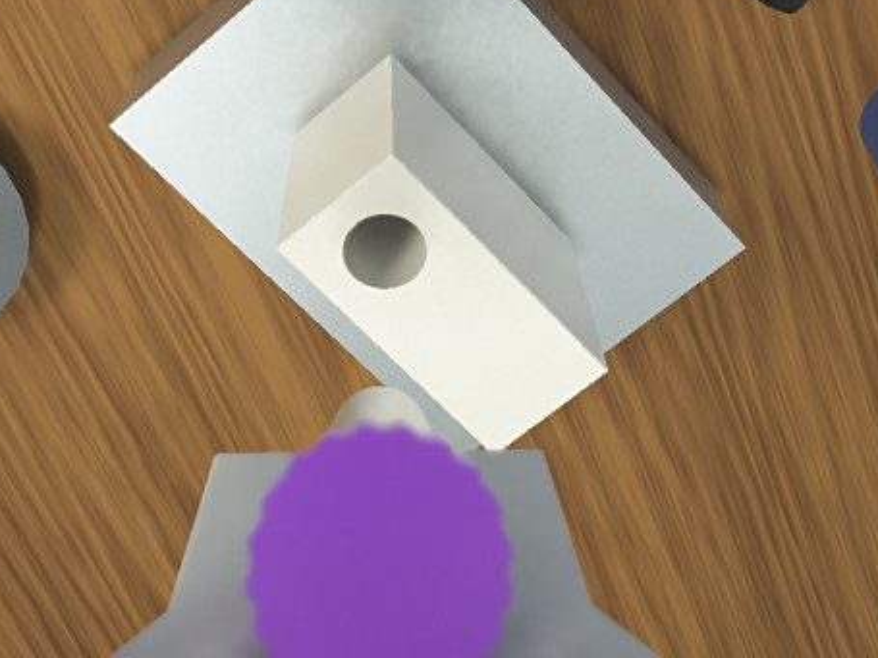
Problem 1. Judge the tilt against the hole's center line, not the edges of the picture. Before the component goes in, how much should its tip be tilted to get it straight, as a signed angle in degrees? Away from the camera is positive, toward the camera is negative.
-34°

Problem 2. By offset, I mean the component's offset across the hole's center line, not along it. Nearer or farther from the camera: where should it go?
farther

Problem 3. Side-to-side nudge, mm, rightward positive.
1.0 mm

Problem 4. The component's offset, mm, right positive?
-1.0 mm

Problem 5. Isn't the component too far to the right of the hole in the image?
No
